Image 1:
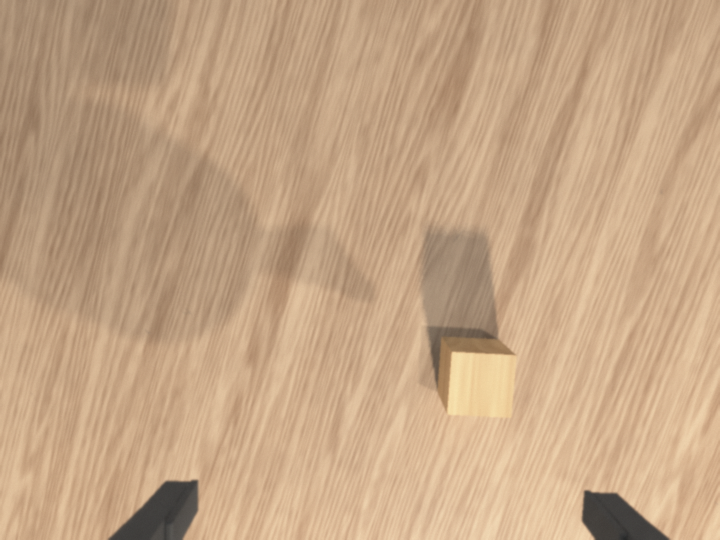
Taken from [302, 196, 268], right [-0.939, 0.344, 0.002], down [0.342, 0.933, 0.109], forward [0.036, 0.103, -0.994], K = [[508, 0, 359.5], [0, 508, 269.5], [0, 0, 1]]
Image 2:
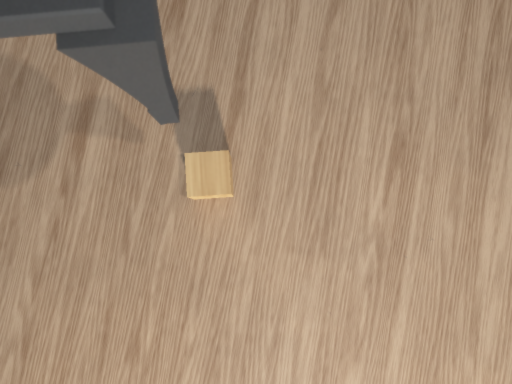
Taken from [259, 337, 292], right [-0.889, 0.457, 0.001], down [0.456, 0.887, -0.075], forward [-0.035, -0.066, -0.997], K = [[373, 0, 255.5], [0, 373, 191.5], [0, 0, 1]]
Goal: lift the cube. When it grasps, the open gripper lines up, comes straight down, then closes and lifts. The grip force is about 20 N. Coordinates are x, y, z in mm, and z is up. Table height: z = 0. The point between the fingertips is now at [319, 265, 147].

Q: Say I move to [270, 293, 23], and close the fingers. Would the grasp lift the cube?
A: Yes

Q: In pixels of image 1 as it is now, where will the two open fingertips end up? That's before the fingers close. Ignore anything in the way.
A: [389, 374] and [581, 379]

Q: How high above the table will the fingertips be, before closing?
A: 23 mm

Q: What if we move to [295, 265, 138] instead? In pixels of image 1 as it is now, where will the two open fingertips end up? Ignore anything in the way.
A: [293, 445] and [652, 455]

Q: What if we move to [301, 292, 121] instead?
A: [312, 505] and [625, 513]

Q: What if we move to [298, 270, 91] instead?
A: [306, 402] and [573, 410]

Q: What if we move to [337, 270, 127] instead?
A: [167, 489] and [494, 498]

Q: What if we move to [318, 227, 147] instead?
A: [143, 352] and [538, 363]
